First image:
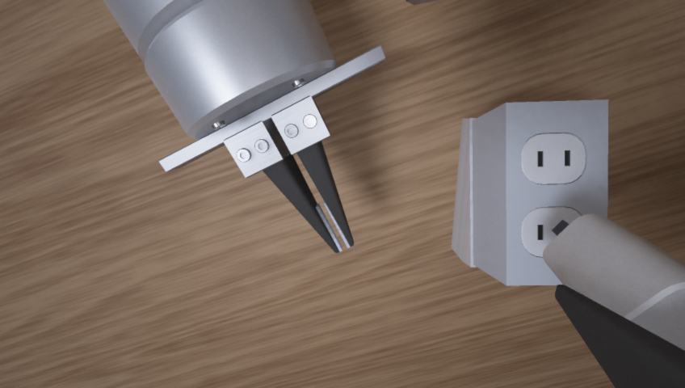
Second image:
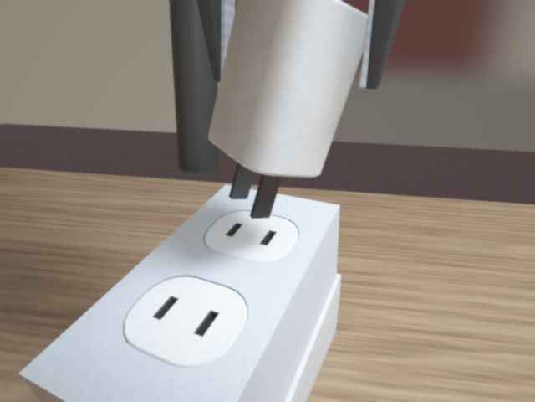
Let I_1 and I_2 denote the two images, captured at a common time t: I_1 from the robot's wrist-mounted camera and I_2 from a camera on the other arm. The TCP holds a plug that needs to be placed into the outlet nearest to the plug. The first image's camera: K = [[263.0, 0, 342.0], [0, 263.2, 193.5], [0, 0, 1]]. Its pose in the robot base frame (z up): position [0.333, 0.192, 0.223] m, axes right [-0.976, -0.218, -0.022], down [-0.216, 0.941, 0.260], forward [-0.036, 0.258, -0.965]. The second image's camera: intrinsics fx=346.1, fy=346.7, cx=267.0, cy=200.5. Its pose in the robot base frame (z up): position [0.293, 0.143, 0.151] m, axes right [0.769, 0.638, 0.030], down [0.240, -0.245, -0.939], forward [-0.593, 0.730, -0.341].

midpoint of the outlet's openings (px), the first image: (553, 232)
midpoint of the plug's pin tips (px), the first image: (571, 232)
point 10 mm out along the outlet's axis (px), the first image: (571, 236)
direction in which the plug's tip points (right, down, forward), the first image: [0.25, -0.33, 0.91]
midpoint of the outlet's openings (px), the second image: (250, 233)
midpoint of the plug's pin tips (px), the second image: (248, 207)
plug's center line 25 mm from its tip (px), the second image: (270, 128)
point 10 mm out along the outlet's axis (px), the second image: (247, 208)
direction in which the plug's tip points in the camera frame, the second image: [-0.27, 0.89, 0.36]
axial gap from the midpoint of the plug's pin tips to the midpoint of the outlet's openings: 11.5 mm
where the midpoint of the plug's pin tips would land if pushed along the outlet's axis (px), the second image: (251, 237)
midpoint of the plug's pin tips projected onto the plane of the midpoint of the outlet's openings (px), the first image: (551, 228)

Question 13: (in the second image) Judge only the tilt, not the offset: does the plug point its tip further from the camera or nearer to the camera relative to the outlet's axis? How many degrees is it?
nearer, 8°

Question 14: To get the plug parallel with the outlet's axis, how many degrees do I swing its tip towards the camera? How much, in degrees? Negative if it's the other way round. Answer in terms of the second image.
-8

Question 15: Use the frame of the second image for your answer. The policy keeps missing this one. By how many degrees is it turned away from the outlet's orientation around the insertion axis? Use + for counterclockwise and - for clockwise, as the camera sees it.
-31°

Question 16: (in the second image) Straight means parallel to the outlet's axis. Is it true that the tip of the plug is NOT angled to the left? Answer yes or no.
no

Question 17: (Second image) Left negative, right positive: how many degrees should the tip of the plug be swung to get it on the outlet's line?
21°

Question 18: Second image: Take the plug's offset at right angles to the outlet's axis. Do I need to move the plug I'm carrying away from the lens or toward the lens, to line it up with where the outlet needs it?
I need to move it away from the lens.

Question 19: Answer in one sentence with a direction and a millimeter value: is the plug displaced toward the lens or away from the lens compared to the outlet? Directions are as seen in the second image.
It is displaced 2.2 mm toward the lens.

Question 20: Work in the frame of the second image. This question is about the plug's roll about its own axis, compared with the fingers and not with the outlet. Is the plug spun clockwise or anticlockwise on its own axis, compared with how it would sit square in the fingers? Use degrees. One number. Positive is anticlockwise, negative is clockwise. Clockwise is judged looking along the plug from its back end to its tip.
-29

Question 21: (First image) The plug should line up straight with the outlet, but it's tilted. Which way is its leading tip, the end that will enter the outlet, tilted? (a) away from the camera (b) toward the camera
a

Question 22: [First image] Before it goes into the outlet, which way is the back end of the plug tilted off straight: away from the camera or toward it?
The back end is tilted 9° toward the camera.
